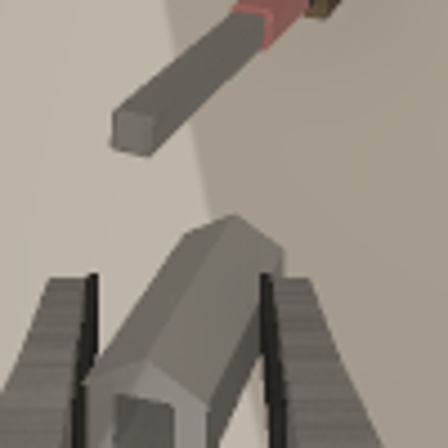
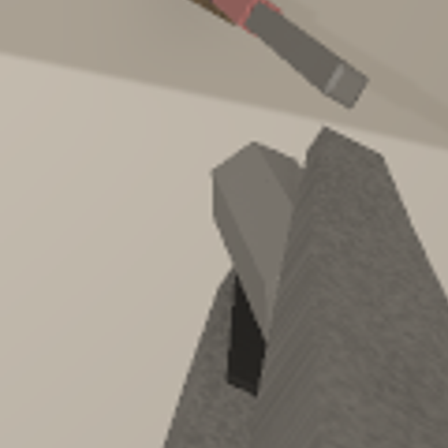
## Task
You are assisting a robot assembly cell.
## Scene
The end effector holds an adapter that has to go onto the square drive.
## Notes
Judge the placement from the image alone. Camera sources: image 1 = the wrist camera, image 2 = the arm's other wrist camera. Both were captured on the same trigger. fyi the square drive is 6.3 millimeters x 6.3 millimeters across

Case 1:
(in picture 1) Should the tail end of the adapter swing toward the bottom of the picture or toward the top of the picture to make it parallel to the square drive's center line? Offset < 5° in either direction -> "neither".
neither

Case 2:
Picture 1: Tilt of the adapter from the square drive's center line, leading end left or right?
left

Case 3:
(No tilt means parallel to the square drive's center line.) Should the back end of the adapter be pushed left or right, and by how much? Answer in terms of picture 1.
Left, 3°

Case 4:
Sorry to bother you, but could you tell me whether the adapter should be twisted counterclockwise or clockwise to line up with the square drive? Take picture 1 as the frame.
Clockwise

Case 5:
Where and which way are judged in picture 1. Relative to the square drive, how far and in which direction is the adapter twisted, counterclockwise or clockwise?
It's twisted 5° counterclockwise.

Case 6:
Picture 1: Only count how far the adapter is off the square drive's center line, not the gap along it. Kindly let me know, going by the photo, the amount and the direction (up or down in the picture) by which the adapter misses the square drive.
Down, 12.2 mm
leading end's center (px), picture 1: (233, 268)
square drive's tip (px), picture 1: (129, 135)
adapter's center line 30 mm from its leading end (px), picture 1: (165, 388)
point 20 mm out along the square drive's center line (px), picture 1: (71, 187)
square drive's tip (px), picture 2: (347, 87)
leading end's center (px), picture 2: (254, 187)
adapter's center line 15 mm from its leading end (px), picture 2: (276, 228)
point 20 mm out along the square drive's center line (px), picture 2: (389, 120)
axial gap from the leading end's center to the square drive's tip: 1.08 cm
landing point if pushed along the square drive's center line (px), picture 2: (239, 165)
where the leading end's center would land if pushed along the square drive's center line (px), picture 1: (256, 234)

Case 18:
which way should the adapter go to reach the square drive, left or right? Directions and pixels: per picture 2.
right
